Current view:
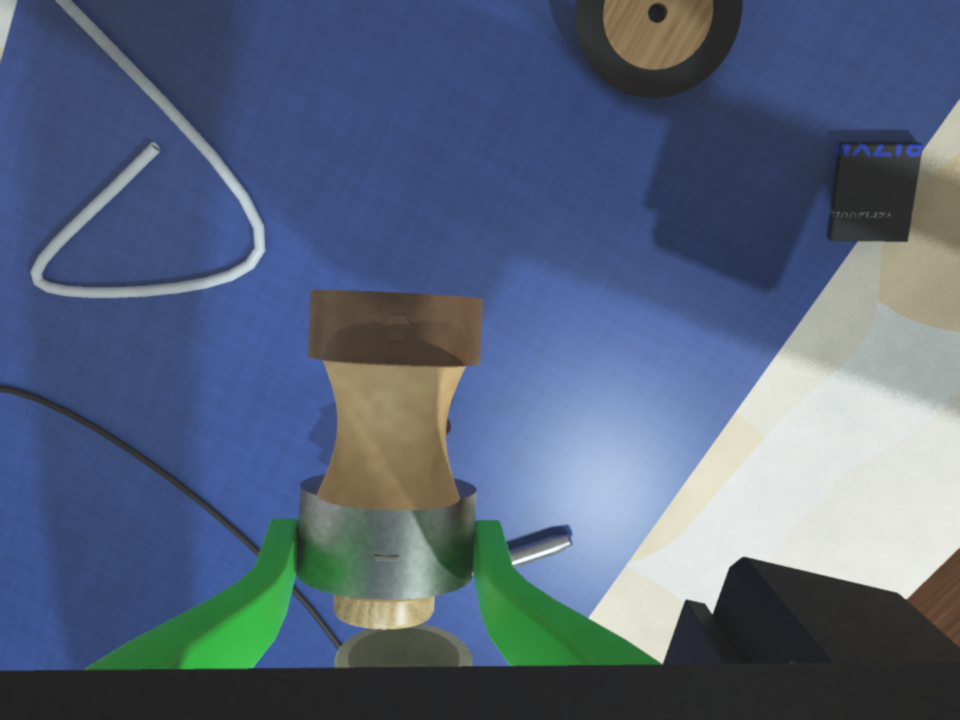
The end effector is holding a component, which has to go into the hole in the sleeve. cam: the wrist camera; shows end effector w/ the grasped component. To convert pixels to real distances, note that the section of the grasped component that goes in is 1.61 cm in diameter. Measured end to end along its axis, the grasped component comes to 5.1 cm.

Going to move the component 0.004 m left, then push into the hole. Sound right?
Not yet. That move goes the wrong way. Swing the component's back end 11° towards the camera, pivoting on its tip. Move the component 0.004 m right. Then guide it straight in.

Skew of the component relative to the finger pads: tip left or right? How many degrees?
left, 1°

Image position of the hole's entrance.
[404, 657]

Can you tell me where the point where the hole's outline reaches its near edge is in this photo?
[403, 690]

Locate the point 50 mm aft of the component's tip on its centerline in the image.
[397, 300]

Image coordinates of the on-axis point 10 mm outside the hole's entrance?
[405, 601]

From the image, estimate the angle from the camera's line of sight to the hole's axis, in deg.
58°

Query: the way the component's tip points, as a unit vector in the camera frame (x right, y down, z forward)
[-0.05, 1.00, 0.04]

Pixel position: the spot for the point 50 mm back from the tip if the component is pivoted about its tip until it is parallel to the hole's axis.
[391, 304]

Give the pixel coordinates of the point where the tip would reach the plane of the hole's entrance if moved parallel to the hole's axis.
[382, 657]
